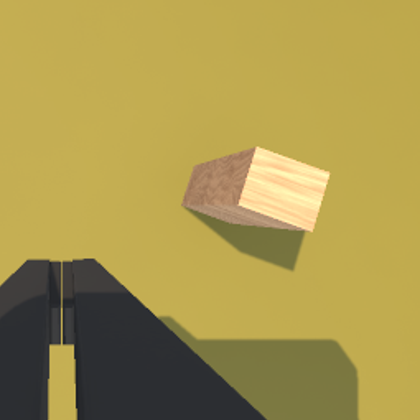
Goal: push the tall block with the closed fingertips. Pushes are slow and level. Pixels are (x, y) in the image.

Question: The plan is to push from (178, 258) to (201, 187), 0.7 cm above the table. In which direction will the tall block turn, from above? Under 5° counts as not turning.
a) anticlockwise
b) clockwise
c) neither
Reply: b
